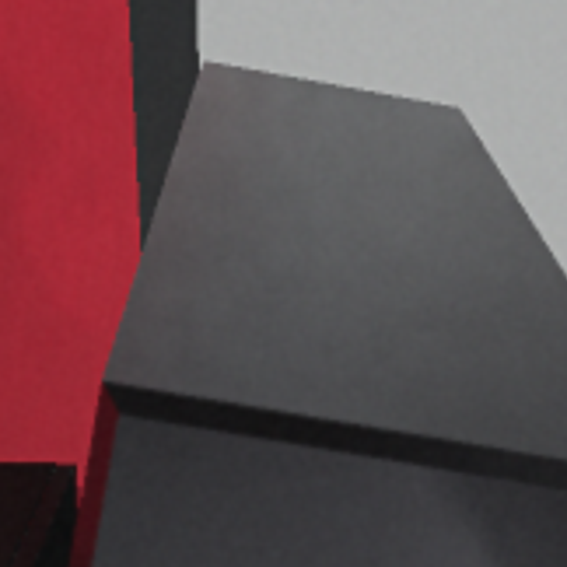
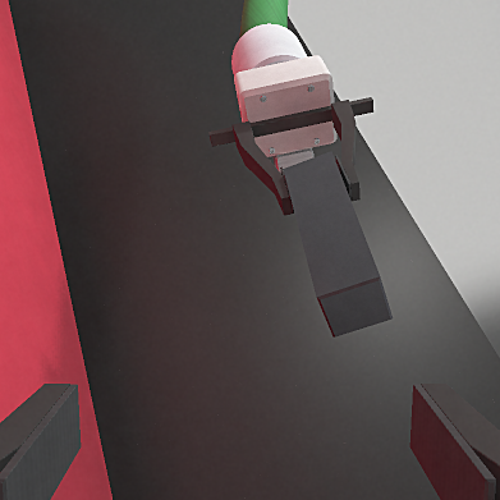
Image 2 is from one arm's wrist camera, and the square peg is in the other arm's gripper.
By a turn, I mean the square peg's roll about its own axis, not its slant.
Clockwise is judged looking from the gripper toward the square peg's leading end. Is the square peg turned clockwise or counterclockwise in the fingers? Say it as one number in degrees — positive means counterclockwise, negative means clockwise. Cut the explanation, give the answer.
-11
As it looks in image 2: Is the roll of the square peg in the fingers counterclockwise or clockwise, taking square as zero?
counterclockwise
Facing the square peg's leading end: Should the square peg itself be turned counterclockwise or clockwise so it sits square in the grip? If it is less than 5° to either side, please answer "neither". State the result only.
clockwise
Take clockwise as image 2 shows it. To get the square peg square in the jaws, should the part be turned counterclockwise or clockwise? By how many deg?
11° clockwise
